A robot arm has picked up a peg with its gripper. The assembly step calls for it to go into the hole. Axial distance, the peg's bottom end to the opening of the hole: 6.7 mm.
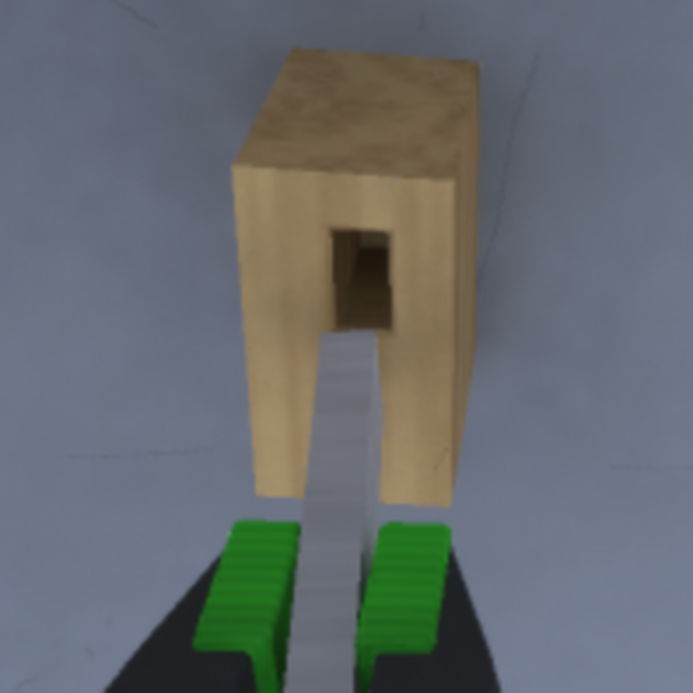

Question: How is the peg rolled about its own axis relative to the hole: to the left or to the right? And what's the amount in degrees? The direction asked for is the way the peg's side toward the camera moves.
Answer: Left, 3°
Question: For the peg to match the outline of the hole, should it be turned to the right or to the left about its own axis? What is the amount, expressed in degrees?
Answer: Right, 3°
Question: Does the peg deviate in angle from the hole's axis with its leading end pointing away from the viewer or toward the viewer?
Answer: Toward
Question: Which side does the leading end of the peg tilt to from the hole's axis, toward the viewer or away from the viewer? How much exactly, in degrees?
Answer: Toward, 5°
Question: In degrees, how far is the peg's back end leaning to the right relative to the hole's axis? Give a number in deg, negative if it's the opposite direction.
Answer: +7
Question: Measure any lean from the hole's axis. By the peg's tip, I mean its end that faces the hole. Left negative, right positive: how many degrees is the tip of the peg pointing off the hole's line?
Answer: -7°
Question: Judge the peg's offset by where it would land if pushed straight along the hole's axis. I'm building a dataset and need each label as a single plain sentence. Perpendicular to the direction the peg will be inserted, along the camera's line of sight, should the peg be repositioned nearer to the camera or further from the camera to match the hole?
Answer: It should be repositioned nearer to the camera.
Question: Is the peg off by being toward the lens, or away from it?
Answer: Away from the lens, 7.3 mm.
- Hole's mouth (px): [361, 282]
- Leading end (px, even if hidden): [353, 371]
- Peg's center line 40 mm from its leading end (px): [333, 626]
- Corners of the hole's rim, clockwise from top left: [330, 230], [389, 234], [391, 333], [334, 329]
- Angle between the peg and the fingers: 9°
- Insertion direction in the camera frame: [-0.01, -0.59, 0.81]
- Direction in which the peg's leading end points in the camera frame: [-0.08, -0.68, 0.73]
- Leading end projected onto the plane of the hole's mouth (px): [361, 342]
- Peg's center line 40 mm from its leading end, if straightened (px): [293, 585]
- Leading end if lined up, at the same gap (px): [353, 310]
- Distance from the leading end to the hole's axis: 7.5 mm
